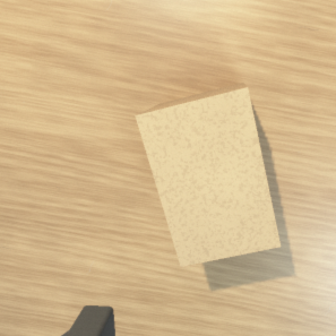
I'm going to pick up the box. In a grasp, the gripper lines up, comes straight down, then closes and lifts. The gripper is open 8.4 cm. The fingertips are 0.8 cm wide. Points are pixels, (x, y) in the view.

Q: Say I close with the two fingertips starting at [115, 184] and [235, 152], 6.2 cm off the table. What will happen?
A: A finger hits the box on the way in.
